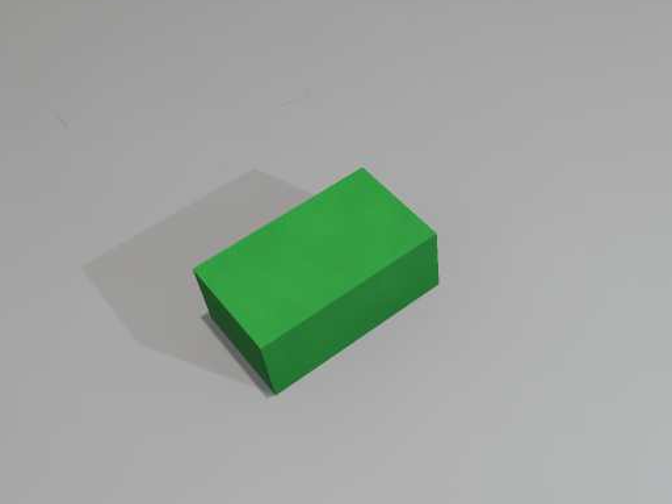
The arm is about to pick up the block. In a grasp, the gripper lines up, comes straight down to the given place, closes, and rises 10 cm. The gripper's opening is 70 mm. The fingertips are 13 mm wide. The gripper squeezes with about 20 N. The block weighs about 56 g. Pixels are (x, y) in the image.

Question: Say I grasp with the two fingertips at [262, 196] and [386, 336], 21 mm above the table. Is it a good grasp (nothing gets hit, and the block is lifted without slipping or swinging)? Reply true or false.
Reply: true
